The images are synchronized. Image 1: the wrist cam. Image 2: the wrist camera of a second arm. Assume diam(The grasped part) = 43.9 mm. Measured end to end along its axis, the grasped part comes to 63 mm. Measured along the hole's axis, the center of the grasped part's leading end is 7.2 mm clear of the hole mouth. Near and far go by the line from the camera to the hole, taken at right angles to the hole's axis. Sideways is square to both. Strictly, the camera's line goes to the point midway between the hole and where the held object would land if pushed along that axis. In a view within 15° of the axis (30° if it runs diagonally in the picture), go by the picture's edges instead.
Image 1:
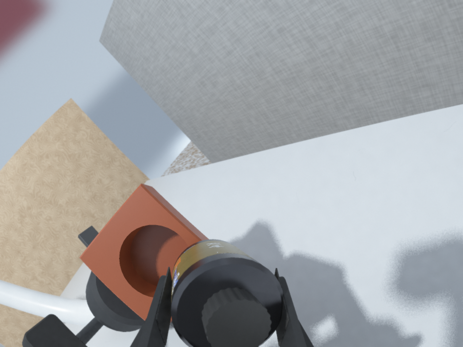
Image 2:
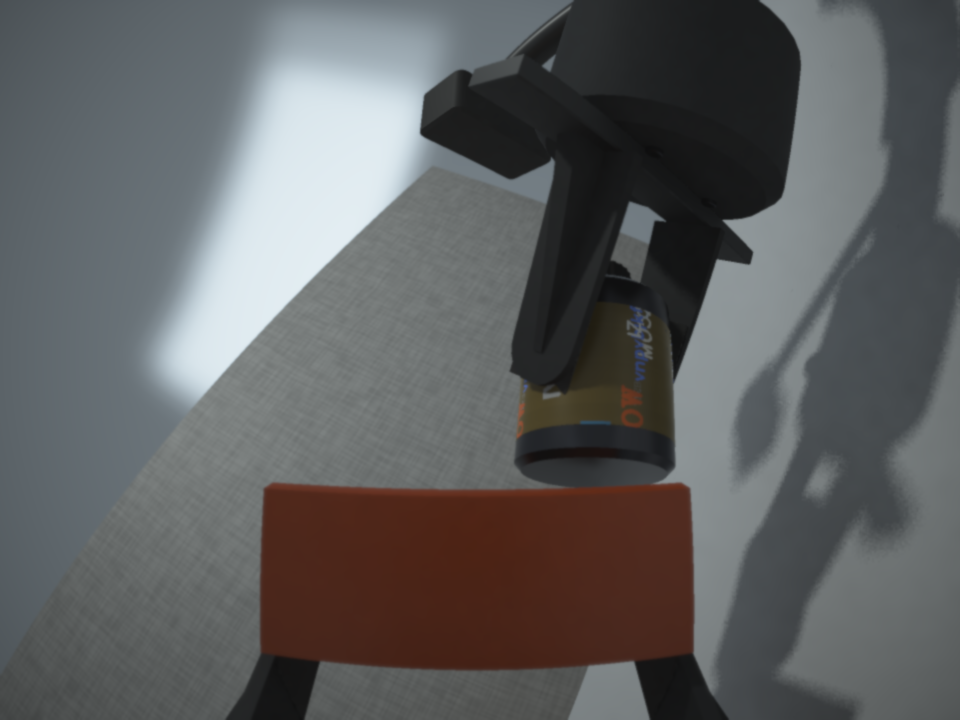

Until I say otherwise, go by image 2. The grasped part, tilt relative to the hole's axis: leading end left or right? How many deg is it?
Left, 5°
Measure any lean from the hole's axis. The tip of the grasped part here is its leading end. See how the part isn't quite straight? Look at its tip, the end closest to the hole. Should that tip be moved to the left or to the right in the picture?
Right
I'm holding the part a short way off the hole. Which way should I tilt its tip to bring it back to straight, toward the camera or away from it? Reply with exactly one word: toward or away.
away
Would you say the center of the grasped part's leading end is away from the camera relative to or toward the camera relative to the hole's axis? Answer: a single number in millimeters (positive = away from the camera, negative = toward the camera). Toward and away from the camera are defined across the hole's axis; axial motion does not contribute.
22.1
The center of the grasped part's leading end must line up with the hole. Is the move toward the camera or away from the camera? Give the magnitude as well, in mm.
Toward, 22.1 mm
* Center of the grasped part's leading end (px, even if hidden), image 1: (211, 276)
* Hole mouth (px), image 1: (154, 262)
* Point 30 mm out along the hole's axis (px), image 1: (141, 276)
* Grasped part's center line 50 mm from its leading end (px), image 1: (230, 313)
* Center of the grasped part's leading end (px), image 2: (594, 475)
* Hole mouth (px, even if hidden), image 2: (489, 501)
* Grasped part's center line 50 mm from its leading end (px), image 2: (597, 313)
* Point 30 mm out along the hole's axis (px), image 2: (488, 374)
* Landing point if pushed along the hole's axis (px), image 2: (595, 502)
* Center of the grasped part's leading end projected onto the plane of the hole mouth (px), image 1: (211, 272)
